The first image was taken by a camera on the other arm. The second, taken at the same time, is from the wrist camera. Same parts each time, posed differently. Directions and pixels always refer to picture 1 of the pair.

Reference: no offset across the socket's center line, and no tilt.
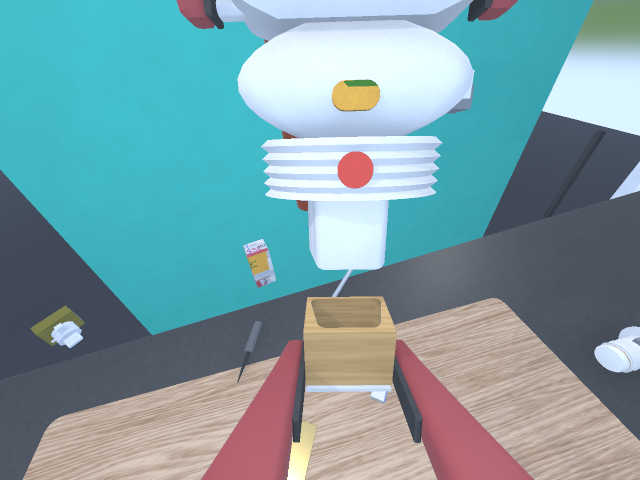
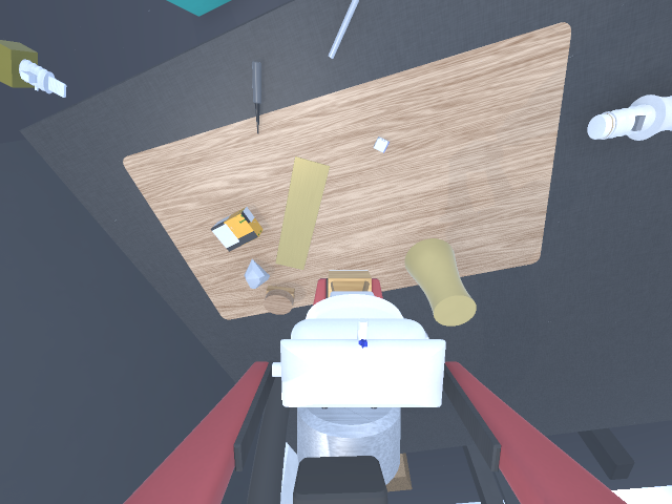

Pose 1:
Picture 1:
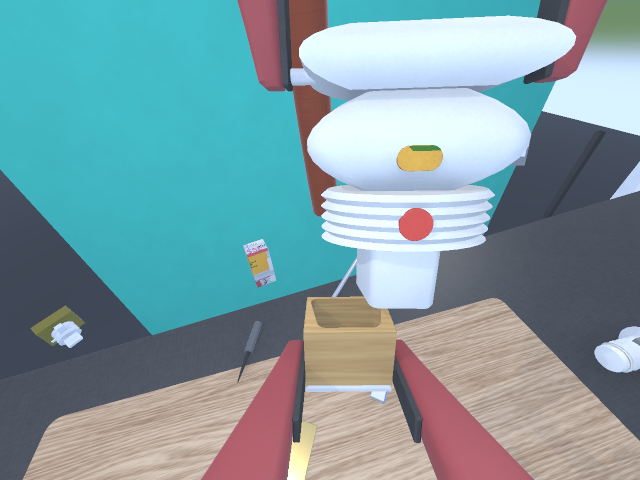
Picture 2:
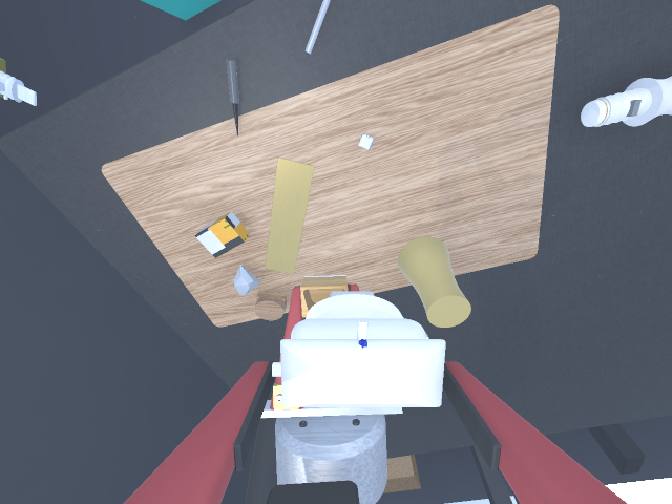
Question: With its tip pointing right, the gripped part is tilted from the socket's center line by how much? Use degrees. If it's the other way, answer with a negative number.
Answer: 0
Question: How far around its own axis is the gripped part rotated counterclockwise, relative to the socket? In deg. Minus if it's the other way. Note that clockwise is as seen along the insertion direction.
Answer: -2

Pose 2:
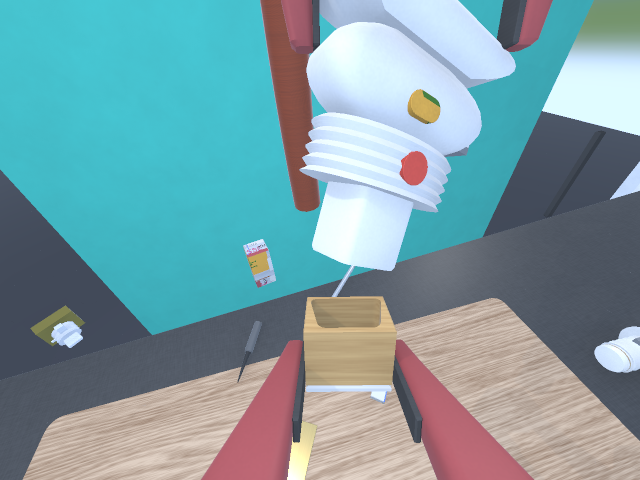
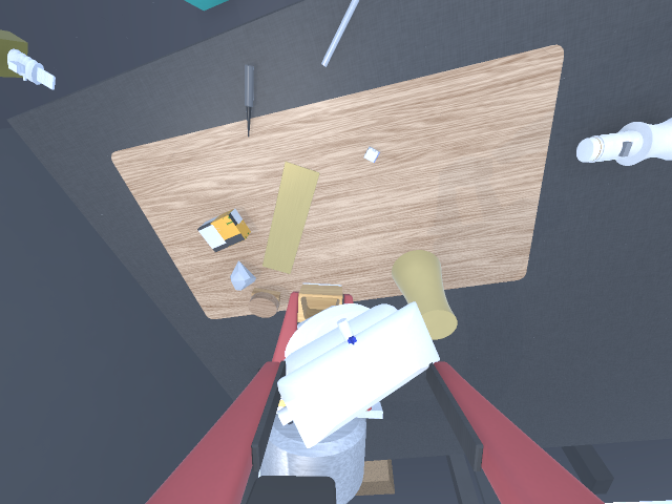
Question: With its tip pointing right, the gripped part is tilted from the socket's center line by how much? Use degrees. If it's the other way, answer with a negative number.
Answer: -14
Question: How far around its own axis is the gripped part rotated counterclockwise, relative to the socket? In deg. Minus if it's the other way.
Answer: +26

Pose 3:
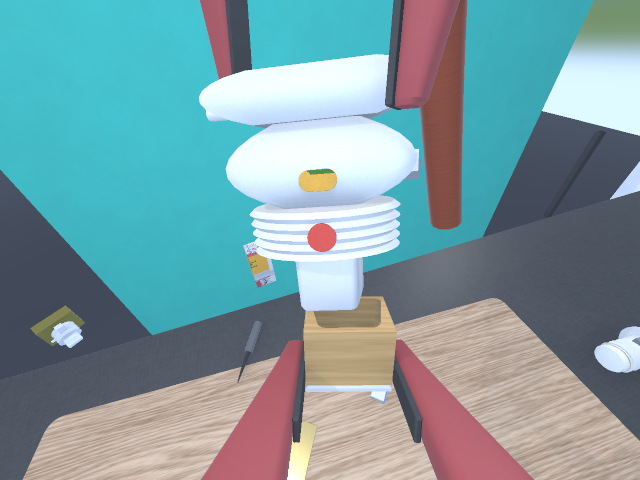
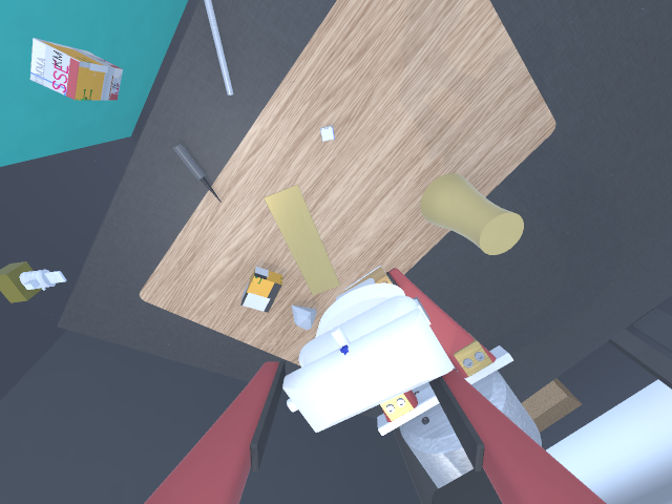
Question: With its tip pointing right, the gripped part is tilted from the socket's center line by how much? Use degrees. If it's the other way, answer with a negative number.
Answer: +4
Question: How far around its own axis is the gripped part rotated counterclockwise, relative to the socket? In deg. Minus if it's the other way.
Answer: -4

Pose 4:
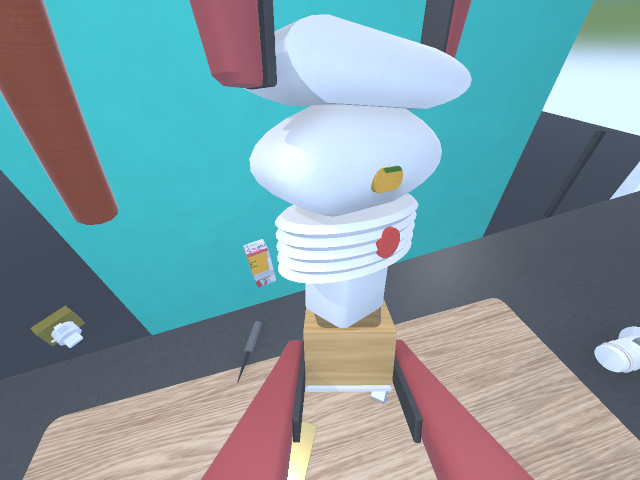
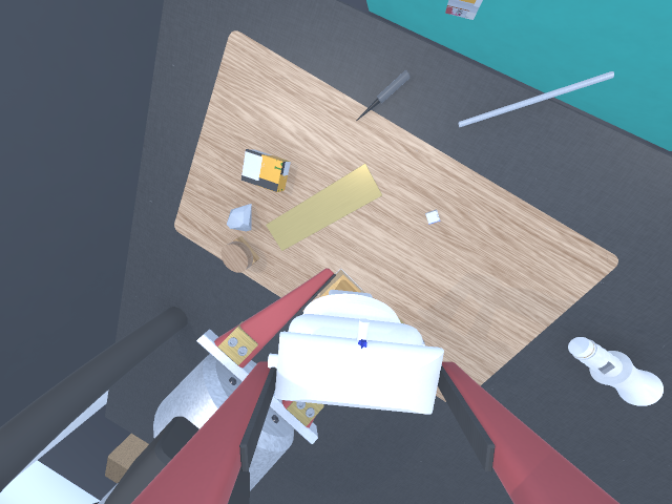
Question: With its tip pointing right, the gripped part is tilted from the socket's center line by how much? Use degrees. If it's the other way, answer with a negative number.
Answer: -2
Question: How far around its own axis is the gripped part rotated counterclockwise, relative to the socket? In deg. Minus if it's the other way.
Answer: +39

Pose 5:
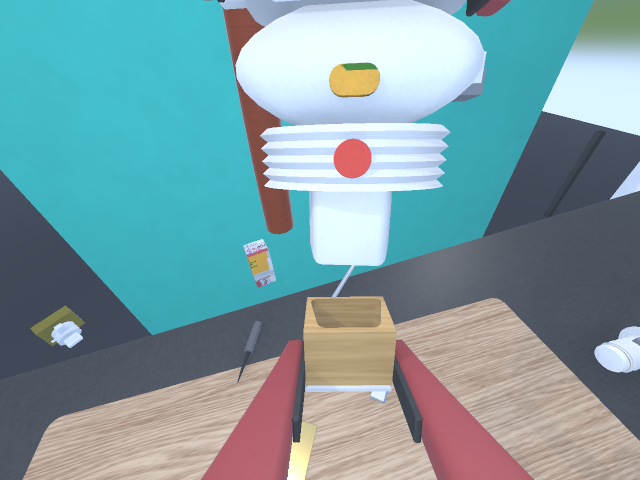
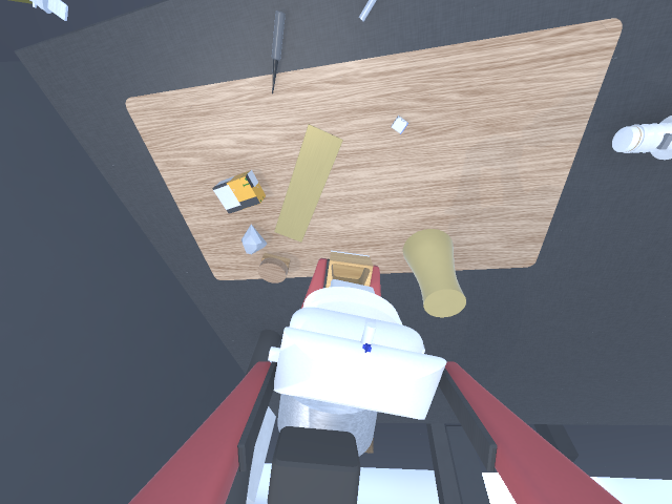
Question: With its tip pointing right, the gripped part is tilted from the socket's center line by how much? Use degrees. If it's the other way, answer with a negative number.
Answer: 0
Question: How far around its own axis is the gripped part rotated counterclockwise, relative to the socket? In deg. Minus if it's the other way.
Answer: -5
